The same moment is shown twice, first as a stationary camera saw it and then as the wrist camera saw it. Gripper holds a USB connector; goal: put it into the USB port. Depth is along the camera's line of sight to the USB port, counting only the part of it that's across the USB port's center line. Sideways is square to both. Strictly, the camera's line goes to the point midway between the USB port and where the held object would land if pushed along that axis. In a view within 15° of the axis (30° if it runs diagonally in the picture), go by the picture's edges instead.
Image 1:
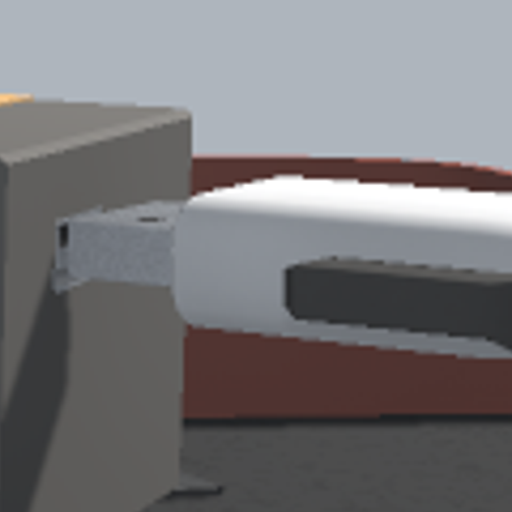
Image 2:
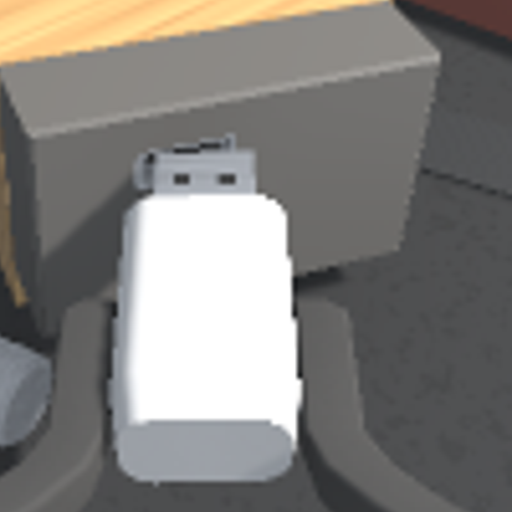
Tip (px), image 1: (112, 238)
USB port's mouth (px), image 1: (78, 249)
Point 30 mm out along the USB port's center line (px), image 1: (452, 274)
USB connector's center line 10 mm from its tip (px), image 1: (215, 248)
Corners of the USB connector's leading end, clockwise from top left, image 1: (65, 220), (157, 200), (158, 255), (66, 277)
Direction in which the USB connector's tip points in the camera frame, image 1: [-0.81, -0.12, 0.57]
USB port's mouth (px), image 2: (186, 162)
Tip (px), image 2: (204, 165)
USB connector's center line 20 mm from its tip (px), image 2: (204, 274)
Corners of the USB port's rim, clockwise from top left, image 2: (139, 156), (233, 137), (230, 168), (139, 187)
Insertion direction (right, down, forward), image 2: [-0.37, -0.64, 0.67]
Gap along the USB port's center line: 2 mm
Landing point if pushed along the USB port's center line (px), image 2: (197, 154)
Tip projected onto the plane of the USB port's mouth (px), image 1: (84, 236)
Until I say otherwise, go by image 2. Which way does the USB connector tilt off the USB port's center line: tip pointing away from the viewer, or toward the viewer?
Away
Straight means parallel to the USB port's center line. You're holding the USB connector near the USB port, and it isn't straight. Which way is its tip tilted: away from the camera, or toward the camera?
away
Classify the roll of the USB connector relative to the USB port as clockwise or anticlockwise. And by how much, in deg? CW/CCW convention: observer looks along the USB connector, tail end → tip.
Anticlockwise, 4 deg
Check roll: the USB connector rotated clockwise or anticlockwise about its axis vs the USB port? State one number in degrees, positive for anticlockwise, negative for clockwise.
4
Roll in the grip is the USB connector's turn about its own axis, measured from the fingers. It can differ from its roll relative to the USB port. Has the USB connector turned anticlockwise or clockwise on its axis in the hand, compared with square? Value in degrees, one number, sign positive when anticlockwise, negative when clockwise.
1
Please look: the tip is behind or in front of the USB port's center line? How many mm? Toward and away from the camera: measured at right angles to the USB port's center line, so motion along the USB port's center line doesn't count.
0 mm
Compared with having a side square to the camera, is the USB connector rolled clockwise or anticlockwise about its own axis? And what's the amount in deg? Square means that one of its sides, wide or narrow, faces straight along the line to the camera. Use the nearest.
Anticlockwise, 1 deg
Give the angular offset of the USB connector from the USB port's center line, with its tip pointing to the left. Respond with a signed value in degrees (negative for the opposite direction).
-19
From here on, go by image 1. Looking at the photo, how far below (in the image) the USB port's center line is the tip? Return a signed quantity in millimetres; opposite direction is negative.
-1
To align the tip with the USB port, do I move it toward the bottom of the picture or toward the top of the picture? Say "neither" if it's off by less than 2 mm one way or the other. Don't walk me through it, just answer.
neither
